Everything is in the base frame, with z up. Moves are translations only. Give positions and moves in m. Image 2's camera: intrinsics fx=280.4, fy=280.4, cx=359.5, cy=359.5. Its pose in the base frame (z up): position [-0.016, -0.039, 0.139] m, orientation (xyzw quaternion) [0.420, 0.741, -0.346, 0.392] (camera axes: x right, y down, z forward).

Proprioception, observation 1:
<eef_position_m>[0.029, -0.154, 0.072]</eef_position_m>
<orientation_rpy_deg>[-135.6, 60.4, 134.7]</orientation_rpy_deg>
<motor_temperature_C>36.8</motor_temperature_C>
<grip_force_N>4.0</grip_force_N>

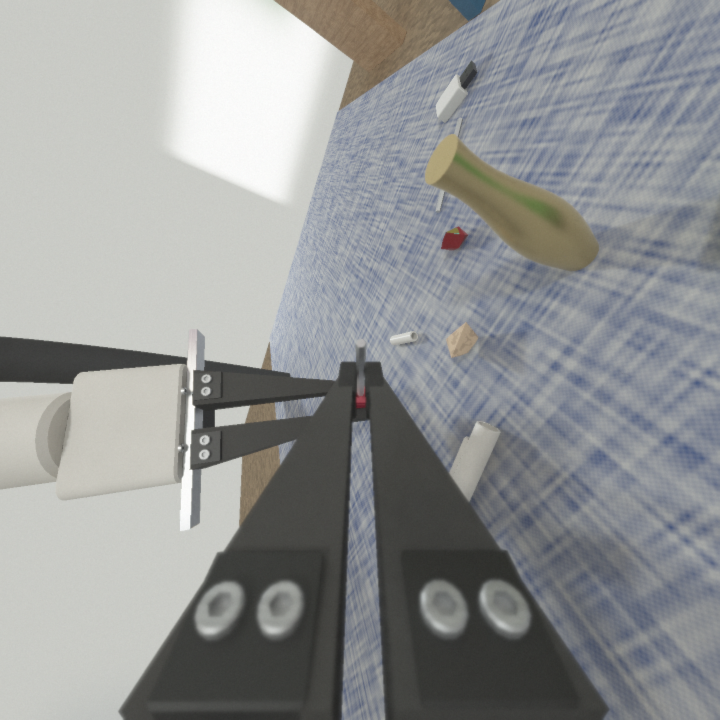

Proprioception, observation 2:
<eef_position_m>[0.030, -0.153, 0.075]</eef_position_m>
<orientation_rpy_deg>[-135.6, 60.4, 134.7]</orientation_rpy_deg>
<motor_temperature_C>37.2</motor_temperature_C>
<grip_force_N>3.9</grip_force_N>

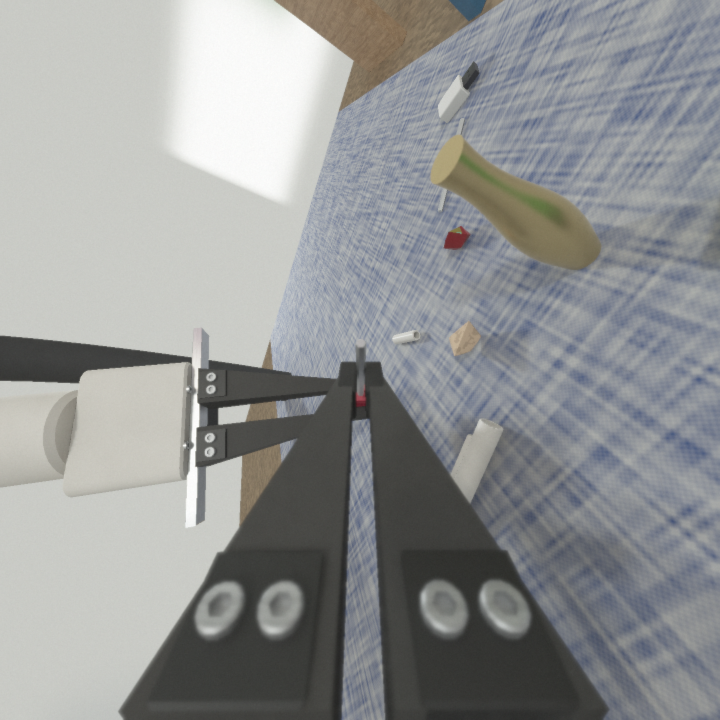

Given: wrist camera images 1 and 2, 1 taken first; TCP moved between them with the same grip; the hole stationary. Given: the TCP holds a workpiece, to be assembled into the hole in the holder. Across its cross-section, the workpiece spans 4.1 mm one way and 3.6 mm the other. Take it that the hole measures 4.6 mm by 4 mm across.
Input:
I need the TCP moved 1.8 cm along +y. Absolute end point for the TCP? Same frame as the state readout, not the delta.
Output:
[0.030, -0.135, 0.075]
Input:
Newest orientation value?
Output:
[-135.6, 60.4, 134.7]
